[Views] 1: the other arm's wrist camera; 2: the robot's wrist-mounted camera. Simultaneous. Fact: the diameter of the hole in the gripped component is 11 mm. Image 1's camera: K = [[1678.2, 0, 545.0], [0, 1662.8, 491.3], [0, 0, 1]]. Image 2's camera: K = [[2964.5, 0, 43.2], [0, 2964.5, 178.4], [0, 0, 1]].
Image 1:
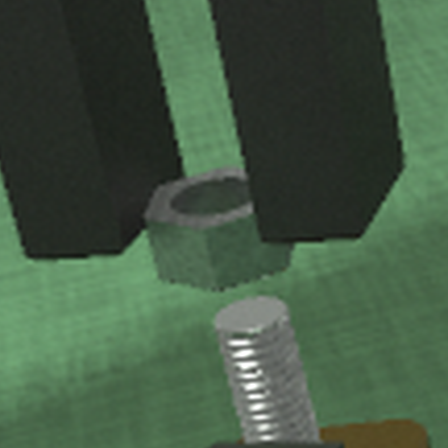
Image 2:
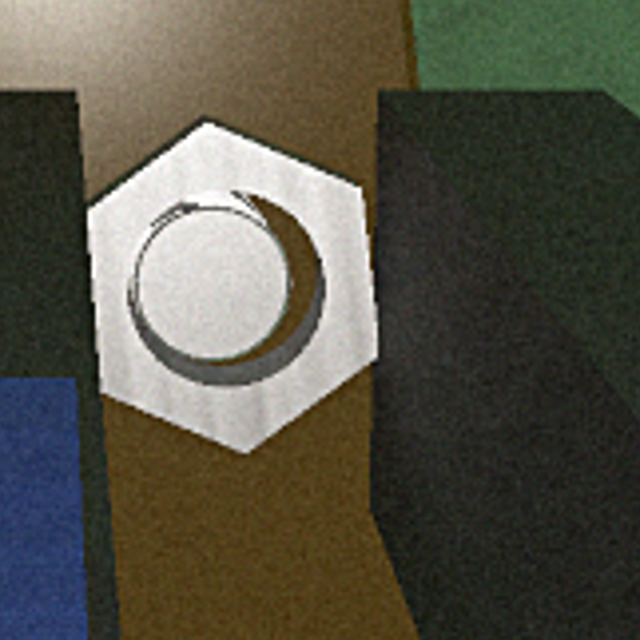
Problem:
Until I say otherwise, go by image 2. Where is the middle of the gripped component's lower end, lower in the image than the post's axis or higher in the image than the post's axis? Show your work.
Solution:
Leading end at (222,271), post at (212,284)
Gap along the axis ≈ 8.7 mm
Pushed straight on, it lands at (213,255)
Its miss has a component of 28.5 px up in the image
Scale that way ≈ 16.31 px/mm
Offset = 28.5 / 16.31 = 1.7 mm
Final answer: higher

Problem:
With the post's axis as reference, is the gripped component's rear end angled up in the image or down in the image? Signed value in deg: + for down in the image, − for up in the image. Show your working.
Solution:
Leading end at (222,271)
10 mm back along its center line: (226,292)
If it were straight, that would be at (233,292)
The difference has a component of 0.2 px up in the image
At about 18.18 px/mm, that's 0.2 / 18.18 = 0.0 mm
Its rear end leans asin(0.0 / 10) = 0° that way
Final answer: 0
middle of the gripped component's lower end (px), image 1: (229,258)
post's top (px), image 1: (250,313)
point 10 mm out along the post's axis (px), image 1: (231,243)
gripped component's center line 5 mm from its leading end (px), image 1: (221,222)
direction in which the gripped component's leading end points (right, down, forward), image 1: [0.10, 0.82, 0.56]
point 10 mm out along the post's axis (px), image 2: (221,304)
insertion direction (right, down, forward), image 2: [0.00, -0.08, 1.00]
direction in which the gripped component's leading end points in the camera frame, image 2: [0.03, -0.08, 1.00]
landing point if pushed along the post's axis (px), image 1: (245,320)

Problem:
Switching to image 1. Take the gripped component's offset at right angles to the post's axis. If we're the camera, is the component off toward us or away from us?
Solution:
toward us

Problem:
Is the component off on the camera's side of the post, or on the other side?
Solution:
the camera's side

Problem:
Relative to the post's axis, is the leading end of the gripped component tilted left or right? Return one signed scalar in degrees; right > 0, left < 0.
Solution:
-2
